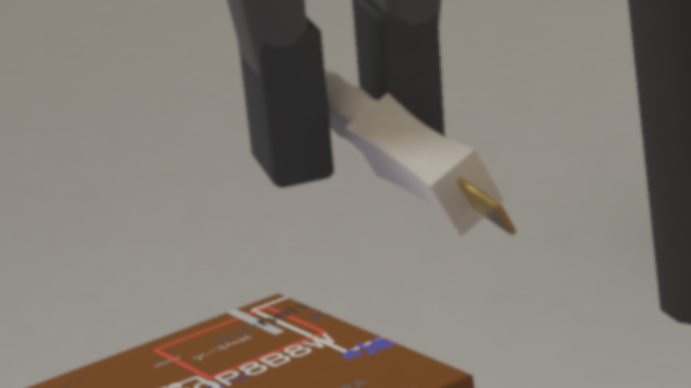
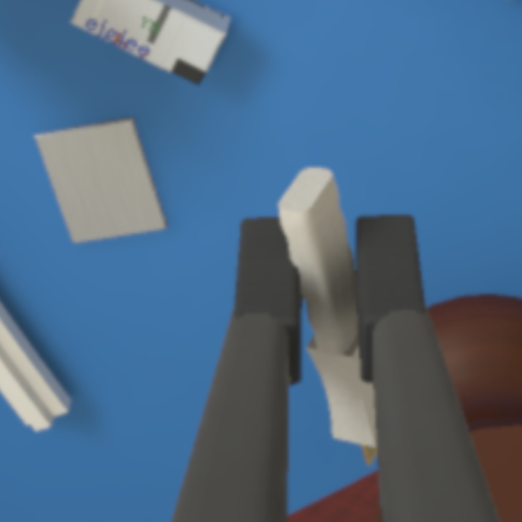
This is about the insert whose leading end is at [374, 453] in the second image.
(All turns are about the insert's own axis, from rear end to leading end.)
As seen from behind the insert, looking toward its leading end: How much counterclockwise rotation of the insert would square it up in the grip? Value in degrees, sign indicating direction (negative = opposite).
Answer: 25.7
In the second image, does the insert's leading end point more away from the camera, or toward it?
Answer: Away
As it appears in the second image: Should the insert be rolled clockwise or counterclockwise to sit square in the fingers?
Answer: Counterclockwise
